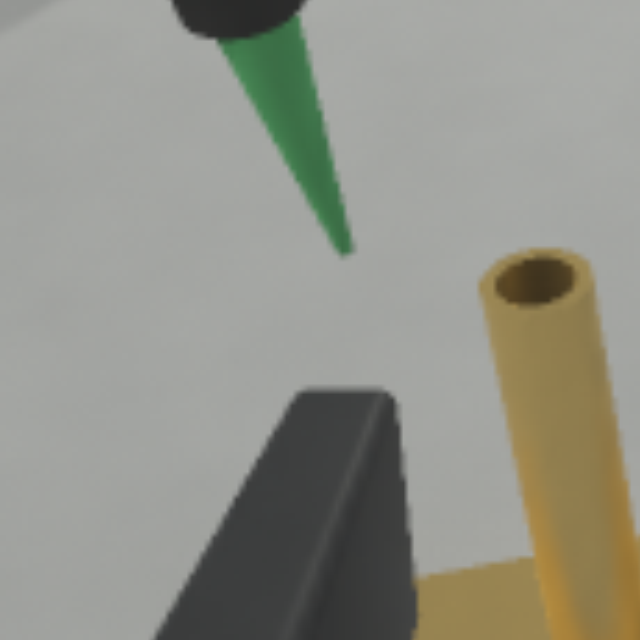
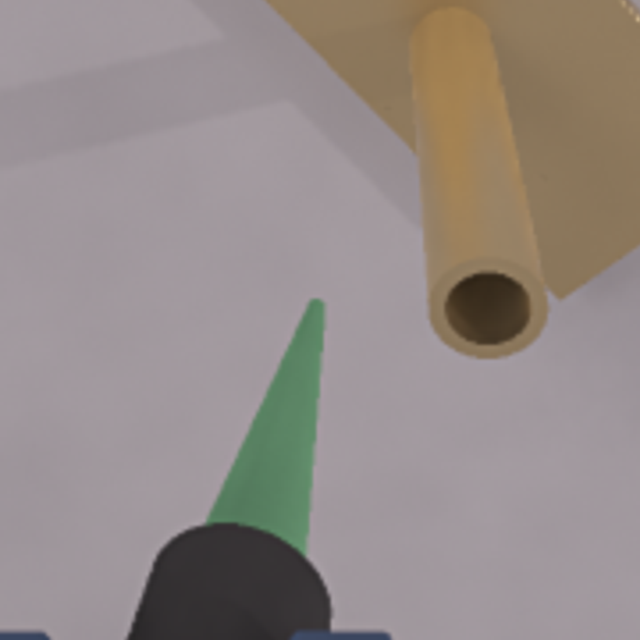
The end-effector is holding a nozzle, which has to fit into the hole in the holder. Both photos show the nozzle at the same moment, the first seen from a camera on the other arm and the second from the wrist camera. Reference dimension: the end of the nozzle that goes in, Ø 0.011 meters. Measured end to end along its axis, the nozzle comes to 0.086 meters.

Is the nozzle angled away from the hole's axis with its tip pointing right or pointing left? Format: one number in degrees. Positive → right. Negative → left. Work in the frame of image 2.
7
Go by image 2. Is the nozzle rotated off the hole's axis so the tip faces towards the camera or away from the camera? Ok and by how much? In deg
1° away
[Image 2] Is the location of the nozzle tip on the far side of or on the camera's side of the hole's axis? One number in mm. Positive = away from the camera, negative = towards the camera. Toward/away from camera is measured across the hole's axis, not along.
-13.1
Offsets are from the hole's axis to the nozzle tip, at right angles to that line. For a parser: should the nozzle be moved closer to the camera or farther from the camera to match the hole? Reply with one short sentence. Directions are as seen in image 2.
It should be moved farther from the camera.
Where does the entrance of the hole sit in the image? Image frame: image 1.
x=536, y=281
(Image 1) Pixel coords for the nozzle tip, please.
x=345, y=250
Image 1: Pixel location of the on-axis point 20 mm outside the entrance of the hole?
x=513, y=162
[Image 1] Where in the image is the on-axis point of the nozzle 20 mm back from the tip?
x=299, y=133
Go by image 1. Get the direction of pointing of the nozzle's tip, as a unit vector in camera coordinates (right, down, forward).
[0.14, 0.69, 0.71]
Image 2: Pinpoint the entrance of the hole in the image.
x=488, y=308
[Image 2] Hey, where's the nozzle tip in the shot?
x=317, y=306
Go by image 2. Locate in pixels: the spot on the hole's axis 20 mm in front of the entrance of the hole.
x=503, y=419
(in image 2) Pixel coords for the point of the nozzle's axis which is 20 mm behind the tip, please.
x=285, y=427
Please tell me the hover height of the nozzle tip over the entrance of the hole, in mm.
16.0
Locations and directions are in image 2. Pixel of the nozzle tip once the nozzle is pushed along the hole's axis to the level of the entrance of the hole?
x=321, y=227
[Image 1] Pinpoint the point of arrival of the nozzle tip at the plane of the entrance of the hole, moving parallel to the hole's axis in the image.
x=369, y=346
